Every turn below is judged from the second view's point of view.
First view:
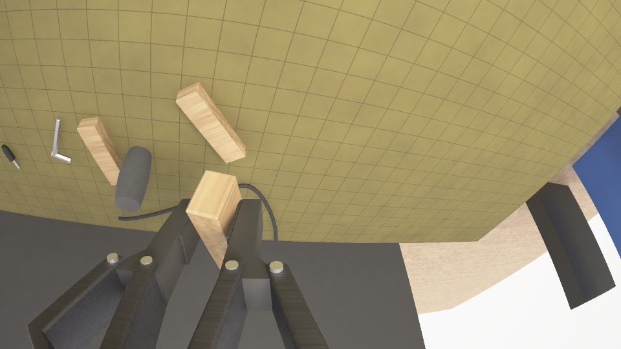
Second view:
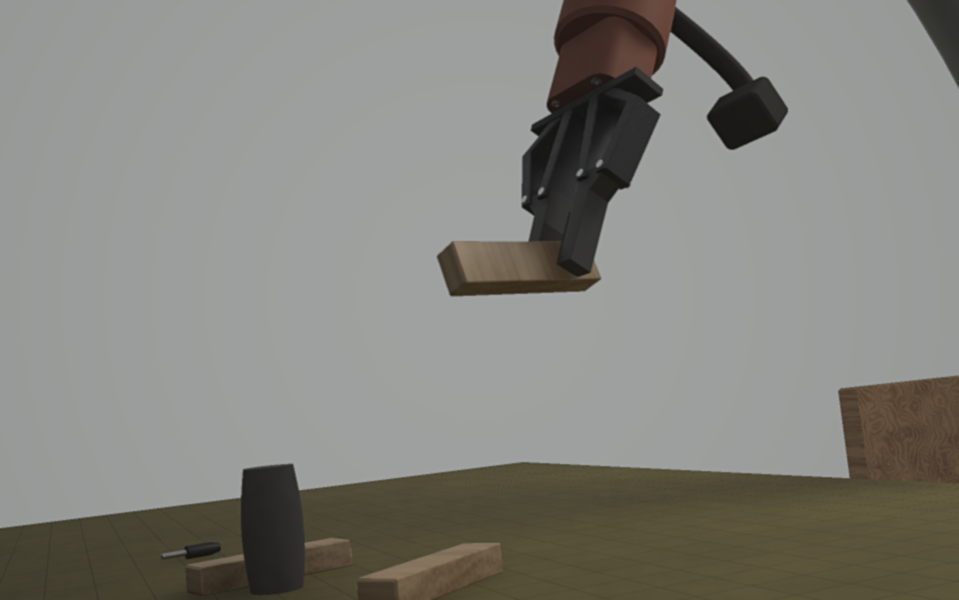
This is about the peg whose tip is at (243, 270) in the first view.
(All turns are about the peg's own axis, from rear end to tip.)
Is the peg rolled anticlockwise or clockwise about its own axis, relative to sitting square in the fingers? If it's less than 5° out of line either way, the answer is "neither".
Anticlockwise
